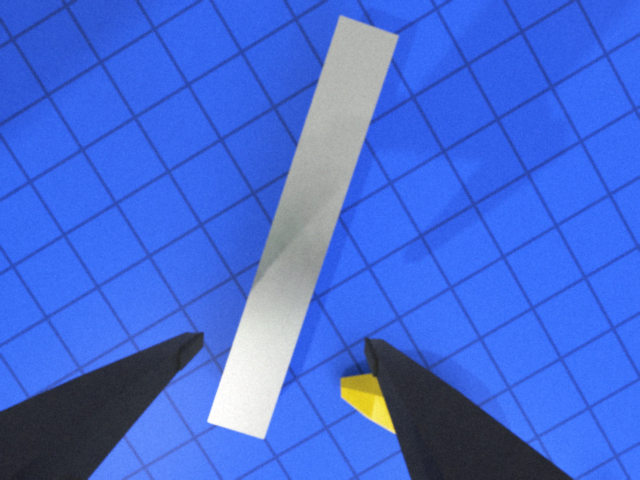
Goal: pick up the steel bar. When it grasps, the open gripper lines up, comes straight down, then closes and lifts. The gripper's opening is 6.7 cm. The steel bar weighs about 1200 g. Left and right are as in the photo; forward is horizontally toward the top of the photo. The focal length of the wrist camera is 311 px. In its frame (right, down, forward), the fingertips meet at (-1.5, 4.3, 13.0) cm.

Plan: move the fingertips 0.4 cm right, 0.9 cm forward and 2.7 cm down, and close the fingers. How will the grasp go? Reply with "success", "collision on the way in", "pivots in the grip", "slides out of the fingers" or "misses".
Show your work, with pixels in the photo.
Open fingertips: (231, 300) and (363, 305)
Their height above the table: 1.7 cm
Way in: clear.
The fingers overlap it by 1.1 cm from their tips.
Width at the pads: 2.9 cm
Once gripped, the pads press on it about 15° from head-on.
Weight: about 1200 g
Center of mass: (302, 233), 3.7 cm horizontally from the middle of where it's gripped
That's more twist than the pads can resist.
Answer: pivots in the grip
